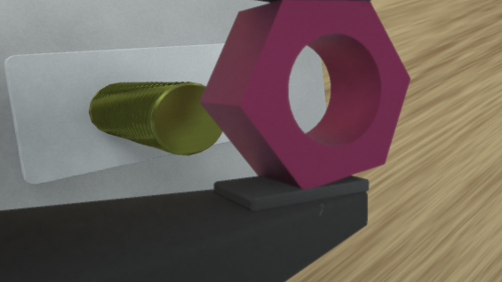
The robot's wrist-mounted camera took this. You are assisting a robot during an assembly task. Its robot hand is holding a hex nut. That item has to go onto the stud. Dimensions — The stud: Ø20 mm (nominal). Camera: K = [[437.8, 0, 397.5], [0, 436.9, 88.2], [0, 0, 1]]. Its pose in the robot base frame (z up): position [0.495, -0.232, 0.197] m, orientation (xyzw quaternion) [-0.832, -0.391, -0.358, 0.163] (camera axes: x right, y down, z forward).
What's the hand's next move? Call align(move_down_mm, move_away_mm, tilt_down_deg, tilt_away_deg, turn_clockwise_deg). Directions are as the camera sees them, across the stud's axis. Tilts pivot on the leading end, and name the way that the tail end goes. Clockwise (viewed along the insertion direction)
align(8.6, -3.3, 0, 2, 0)
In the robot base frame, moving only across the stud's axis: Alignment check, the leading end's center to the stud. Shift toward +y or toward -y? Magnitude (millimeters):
8.4 mm -y
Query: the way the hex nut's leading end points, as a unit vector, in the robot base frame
[0.03, 0.03, -1.00]
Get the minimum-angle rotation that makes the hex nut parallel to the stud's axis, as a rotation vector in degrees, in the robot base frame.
[-2, 2, 0]
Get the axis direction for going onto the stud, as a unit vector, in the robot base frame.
[0.00, 0.00, -1.00]
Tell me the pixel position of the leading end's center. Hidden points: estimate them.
[290, 89]
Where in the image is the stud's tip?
[191, 118]
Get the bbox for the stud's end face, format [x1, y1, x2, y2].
[154, 84, 224, 152]
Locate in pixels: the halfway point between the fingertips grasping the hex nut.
[346, 89]
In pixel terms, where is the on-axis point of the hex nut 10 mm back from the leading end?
[317, 89]
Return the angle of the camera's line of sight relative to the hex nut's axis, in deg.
30
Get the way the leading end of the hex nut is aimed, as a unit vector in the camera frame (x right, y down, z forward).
[-0.69, -0.01, 0.72]
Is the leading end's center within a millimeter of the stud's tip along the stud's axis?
no
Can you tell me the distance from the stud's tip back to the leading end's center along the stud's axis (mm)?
40.8
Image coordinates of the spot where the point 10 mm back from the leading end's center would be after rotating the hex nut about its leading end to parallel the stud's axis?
[319, 89]
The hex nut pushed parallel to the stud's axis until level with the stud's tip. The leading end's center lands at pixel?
[207, 87]
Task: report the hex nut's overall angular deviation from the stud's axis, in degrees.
3
